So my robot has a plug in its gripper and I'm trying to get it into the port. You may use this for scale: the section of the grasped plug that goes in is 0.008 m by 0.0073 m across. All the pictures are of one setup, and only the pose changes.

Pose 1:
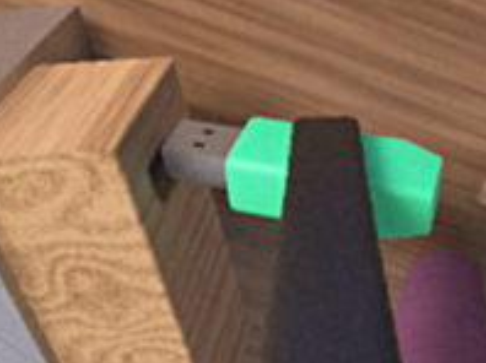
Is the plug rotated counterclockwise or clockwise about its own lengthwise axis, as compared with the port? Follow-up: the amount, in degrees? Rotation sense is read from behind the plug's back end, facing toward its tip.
Counterclockwise, 1 deg
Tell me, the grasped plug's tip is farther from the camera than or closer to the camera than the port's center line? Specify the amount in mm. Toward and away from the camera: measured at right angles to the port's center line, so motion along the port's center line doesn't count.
Farther, 0.1 mm
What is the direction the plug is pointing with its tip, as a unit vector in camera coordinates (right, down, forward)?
[-0.95, -0.15, 0.26]

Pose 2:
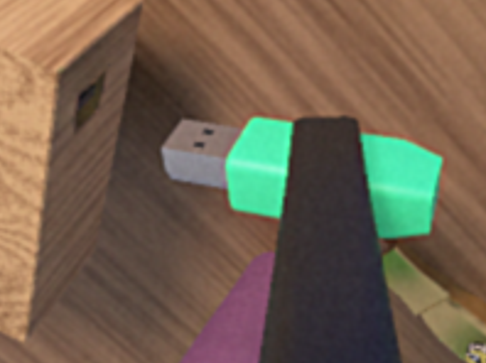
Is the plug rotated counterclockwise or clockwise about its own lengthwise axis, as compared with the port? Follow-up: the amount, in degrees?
Counterclockwise, 3 deg
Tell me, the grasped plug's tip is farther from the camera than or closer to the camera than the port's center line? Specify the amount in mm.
Closer, 0.7 mm
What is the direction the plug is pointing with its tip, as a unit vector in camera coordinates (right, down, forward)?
[-0.95, -0.15, 0.26]

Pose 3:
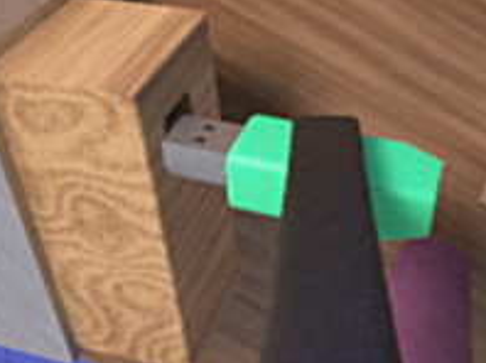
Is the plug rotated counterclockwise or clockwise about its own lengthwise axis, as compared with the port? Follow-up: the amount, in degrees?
Clockwise, 2 deg
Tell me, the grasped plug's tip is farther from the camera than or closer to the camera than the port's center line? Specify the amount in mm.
Closer, 4.7 mm
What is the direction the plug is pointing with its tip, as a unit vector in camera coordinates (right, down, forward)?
[-0.96, -0.18, 0.23]

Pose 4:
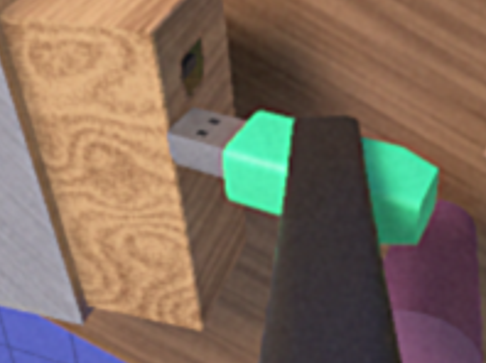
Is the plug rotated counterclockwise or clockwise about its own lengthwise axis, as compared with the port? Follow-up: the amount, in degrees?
Counterclockwise, 1 deg
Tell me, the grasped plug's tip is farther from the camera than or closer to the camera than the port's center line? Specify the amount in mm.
Closer, 2.8 mm
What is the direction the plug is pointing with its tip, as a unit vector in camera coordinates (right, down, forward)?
[-0.90, -0.24, 0.36]
